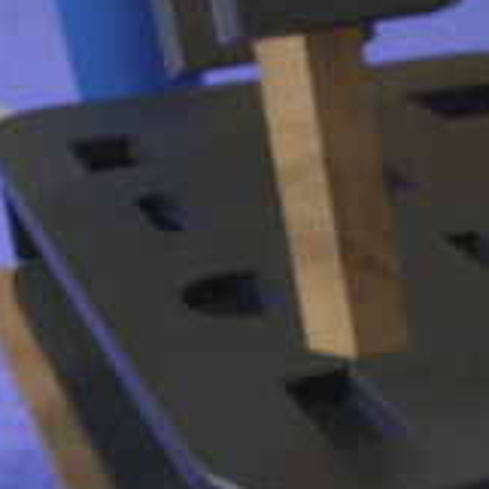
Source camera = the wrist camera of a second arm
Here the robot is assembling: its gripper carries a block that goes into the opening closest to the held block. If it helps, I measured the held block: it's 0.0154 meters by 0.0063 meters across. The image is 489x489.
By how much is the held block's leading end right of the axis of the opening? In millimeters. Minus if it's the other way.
2
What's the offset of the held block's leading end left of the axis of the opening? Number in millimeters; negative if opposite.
-2
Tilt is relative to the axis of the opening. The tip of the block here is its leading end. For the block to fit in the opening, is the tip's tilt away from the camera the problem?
No
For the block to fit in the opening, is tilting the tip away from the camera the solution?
Yes
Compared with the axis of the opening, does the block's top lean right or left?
Left
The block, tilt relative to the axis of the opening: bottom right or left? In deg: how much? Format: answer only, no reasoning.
Right, 8°
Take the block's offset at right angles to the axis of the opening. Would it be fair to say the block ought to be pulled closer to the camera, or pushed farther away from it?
pulled
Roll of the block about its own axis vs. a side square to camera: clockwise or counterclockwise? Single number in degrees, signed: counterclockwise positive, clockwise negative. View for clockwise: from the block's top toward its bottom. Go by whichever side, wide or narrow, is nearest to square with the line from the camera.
20
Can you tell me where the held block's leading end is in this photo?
x=357, y=350
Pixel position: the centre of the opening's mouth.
x=343, y=404
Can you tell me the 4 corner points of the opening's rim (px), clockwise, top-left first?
x=282, y=381, x=348, y=367, x=410, y=430, x=338, y=446
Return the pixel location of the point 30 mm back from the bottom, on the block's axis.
x=309, y=62
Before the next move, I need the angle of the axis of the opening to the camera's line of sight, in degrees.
63°
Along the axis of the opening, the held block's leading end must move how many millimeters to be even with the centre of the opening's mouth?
5 mm
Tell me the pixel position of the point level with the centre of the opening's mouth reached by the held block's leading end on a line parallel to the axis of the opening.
x=358, y=392
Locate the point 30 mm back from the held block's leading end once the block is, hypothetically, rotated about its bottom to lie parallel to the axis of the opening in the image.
x=351, y=64
